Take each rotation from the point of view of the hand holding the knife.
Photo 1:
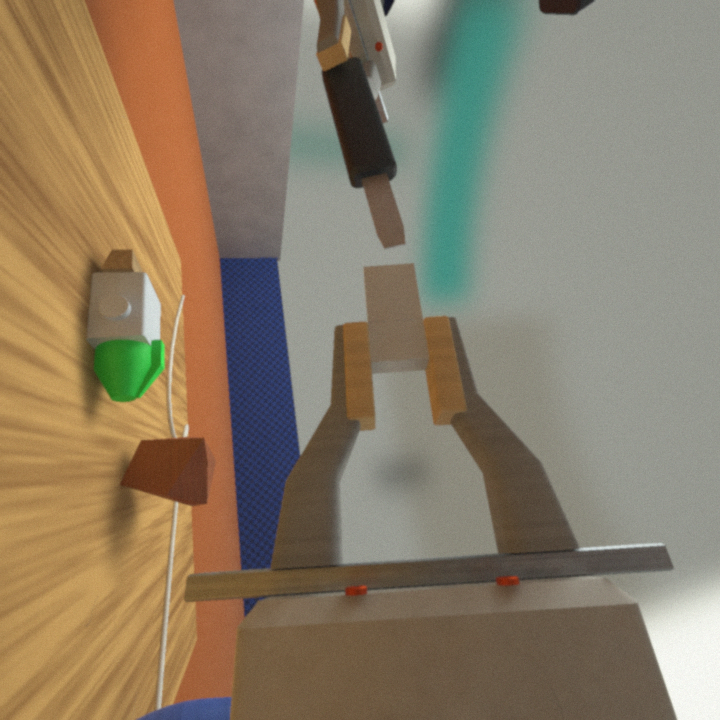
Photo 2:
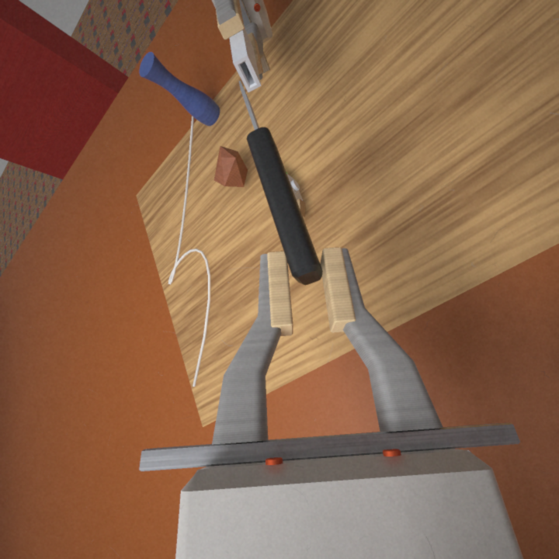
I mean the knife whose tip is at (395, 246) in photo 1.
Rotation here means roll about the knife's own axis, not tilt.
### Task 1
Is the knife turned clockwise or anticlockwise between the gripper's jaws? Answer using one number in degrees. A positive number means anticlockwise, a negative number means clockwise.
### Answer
15
